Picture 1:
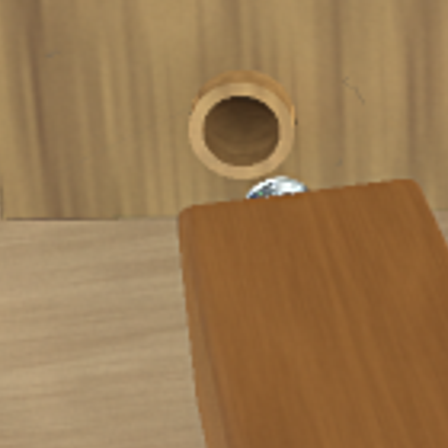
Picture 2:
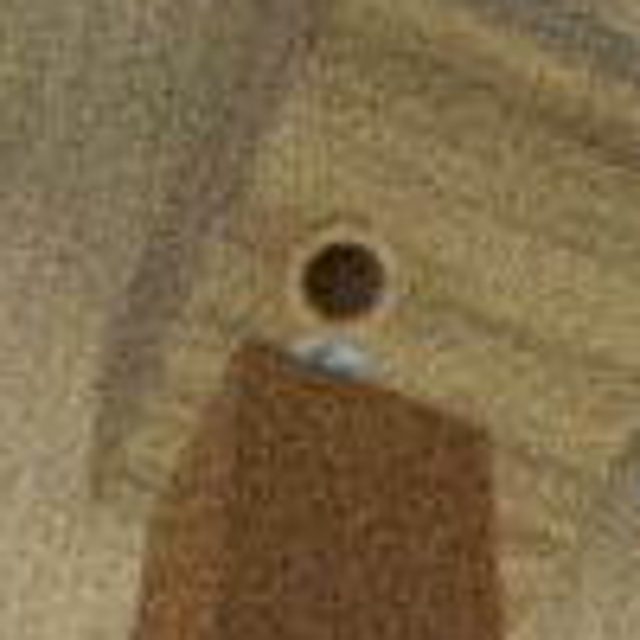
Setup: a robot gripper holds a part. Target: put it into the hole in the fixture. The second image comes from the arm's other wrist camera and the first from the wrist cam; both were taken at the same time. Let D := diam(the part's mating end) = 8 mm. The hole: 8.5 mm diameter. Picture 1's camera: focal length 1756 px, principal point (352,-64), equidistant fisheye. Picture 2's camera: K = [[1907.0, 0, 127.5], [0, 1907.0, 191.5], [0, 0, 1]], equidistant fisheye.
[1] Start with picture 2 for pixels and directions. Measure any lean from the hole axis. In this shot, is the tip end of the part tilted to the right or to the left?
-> It's tilted to the right.
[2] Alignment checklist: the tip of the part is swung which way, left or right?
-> right
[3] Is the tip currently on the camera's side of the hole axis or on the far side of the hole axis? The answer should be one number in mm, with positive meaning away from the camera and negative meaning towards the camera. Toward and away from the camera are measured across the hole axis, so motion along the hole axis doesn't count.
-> 2
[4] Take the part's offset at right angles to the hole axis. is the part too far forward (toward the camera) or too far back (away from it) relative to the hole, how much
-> too far back, 2 mm
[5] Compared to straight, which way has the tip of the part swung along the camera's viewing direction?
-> Toward the camera
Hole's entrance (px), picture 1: (241,131)
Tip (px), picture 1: (278,210)
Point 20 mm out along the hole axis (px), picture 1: (229,215)
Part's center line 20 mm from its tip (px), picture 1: (310,309)
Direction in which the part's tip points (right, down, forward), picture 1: [-0.18, -0.31, 0.93]
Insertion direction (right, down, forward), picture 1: [0.00, -0.31, 0.95]
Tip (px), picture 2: (318,373)
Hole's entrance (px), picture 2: (343,282)
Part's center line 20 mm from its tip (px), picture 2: (314,499)
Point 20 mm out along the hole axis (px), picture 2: (364,357)
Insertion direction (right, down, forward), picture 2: [0.01, -0.28, 0.96]
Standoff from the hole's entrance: 15 mm
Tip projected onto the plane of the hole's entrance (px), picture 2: (306,314)
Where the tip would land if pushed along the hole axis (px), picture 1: (284,146)
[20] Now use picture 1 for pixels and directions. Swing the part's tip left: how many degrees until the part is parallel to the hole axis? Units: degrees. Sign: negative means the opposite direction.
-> -10
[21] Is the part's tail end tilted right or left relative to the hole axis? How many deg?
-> 10° right
